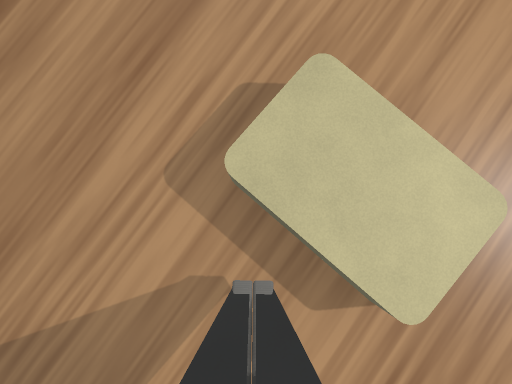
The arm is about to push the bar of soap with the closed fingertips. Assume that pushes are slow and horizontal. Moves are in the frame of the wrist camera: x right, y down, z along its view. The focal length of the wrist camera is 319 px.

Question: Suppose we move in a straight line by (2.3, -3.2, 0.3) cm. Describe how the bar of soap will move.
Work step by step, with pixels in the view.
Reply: The push goes from (252, 287) to (313, 200).
In the view, it goes mostly up.
The center of mass is at (353, 187).
The push's line passes left of the center of mass.
Pushing up, left of the center of mass, turns it clockwise.
Answer: It slides, and turns clockwise by about 10° (seen from above).

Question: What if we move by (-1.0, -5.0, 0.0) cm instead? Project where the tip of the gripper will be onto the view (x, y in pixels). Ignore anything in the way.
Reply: (225, 154)

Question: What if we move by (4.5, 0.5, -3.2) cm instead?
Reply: (417, 341)

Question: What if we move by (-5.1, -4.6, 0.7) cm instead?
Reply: (123, 166)
